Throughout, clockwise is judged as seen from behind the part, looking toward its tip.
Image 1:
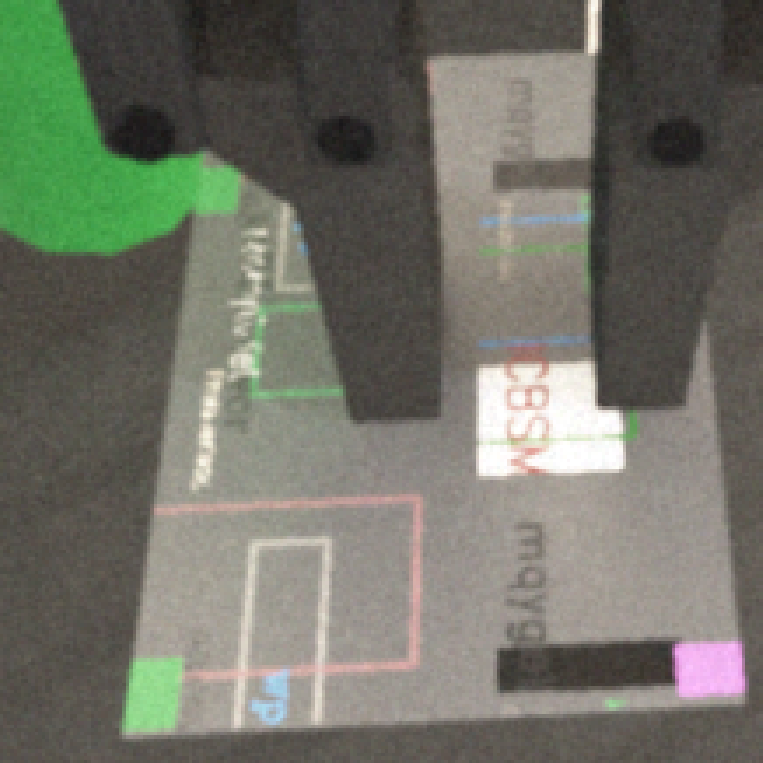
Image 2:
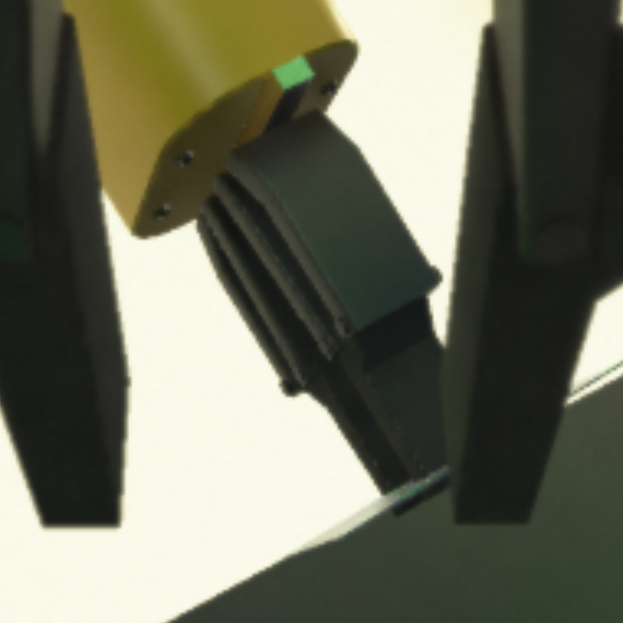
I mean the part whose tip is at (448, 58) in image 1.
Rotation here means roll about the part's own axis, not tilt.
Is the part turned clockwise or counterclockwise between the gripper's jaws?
Counterclockwise
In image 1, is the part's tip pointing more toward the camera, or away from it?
Away
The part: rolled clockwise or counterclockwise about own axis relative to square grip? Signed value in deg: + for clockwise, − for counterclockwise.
-3.4
